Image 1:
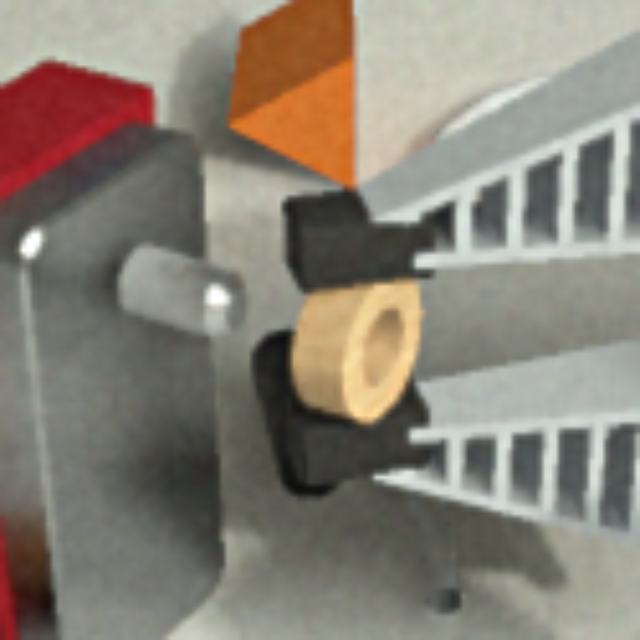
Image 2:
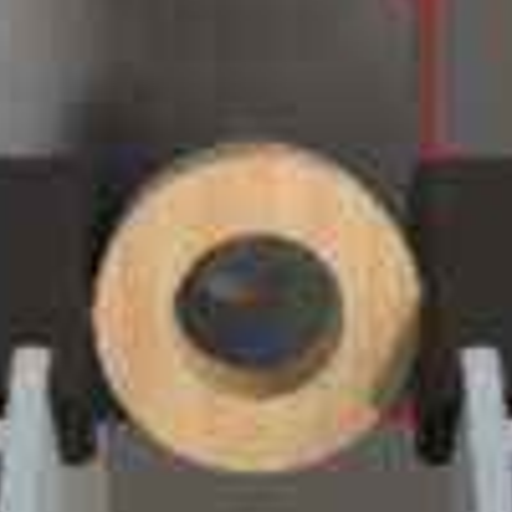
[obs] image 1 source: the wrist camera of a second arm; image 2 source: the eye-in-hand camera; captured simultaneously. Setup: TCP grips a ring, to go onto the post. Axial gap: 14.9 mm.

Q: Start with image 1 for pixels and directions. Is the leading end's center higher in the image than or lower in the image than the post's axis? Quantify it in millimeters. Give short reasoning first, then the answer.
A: Leading end at (331, 331), post at (237, 309)
Gap along the axis ≈ 14.9 mm
Pushed straight on, it lands at (241, 303)
Its miss has a component of 7.4 px toward the top of the picture
Scale that way ≈ 7.3 px/mm
Offset = 7.4 / 7.3 = 1.0 mm
So: Higher, 1.0 mm

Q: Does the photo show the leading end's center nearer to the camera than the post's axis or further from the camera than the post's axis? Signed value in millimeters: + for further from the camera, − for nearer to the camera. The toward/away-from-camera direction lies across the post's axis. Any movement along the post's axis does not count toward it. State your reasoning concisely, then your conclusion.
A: Leading end at (331, 331), post at (237, 309)
Gap along the axis ≈ 14.9 mm
Pushed straight on, it lands at (241, 303)
Its miss has a component of 1.4 px further from the camera
Scale that way ≈ 3.68 px/mm
Offset = 1.4 / 3.68 = 0.4 mm
So: 0.4

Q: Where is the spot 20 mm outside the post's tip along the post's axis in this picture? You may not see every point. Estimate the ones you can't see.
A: (360, 349)

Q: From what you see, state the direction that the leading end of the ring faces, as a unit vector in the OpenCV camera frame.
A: [-0.85, -0.25, 0.46]

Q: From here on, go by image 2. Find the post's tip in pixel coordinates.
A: (241, 243)

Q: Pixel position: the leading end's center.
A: (253, 292)

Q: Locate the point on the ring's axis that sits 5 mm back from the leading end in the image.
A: (256, 307)

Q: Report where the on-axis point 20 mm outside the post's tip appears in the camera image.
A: (245, 292)

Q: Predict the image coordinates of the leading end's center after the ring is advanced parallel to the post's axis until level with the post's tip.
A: (249, 255)
